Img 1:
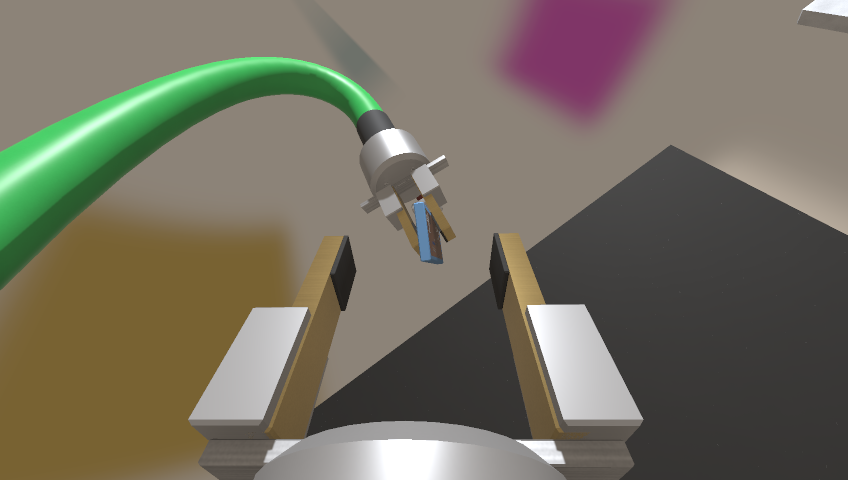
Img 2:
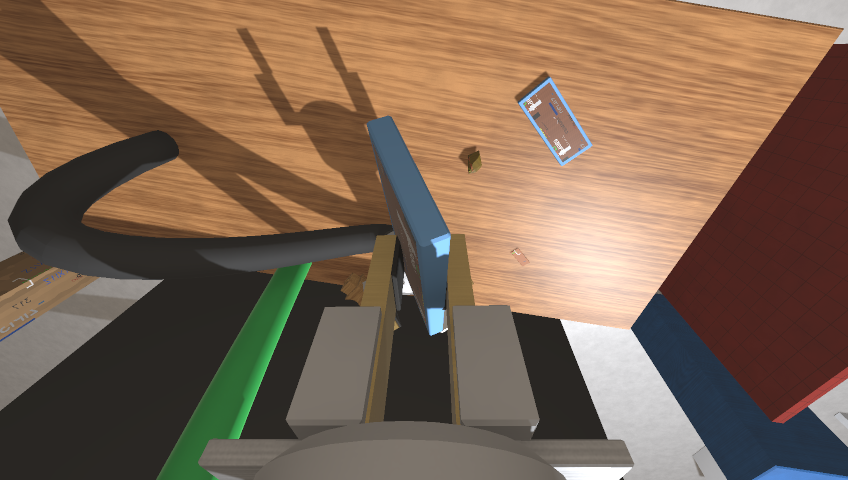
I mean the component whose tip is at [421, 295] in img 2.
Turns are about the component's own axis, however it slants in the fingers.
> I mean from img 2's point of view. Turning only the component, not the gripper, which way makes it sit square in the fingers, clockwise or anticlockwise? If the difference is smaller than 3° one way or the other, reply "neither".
clockwise
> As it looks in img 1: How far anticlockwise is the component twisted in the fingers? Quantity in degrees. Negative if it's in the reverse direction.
-22
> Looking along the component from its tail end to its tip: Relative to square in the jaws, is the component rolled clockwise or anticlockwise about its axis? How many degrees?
22° anticlockwise
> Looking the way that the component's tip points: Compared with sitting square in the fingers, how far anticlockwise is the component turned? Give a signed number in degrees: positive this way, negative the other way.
22
